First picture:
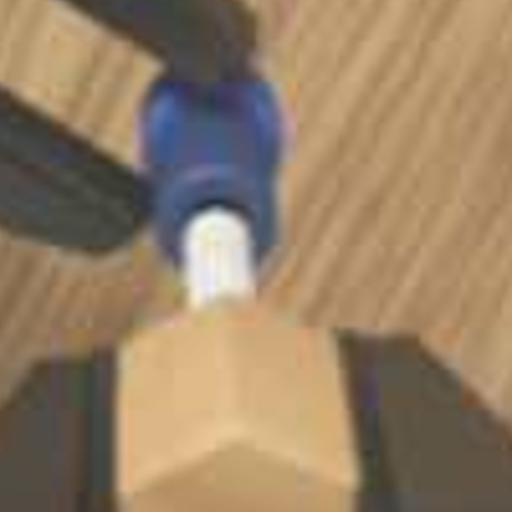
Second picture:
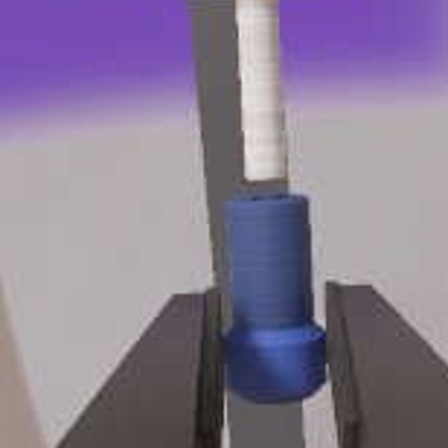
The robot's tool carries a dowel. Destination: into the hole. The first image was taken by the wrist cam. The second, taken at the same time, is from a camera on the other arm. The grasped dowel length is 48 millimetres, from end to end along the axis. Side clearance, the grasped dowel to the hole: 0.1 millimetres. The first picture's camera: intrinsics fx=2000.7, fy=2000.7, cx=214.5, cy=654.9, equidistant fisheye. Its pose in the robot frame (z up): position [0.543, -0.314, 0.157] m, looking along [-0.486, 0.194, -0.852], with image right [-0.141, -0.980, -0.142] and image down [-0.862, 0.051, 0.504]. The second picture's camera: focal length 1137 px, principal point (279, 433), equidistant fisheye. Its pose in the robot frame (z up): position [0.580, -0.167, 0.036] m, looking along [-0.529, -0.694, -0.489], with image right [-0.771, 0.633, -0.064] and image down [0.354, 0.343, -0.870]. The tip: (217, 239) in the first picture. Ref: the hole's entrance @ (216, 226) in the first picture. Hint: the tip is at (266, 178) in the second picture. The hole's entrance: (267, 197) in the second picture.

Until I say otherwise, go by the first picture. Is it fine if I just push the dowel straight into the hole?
Yes. It's lined up and straight, so guide it straight in.
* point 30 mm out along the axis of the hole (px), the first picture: (228, 395)
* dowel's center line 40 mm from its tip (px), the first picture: (234, 484)
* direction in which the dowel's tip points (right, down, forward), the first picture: [-0.03, -0.61, 0.79]
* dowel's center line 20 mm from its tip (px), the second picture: (258, 29)
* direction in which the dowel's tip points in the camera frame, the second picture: [0.05, 0.95, 0.30]
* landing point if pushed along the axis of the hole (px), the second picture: (267, 197)
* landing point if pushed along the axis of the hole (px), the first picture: (216, 226)
